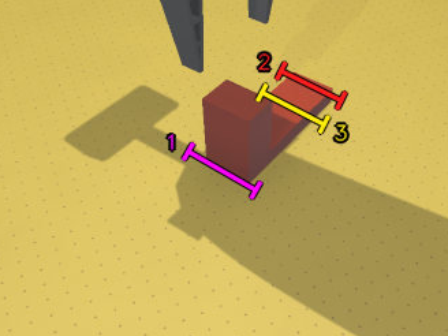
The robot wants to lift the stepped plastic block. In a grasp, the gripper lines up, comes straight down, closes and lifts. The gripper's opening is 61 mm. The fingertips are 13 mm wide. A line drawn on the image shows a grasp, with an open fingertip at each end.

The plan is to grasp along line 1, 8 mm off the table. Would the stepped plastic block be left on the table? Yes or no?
No
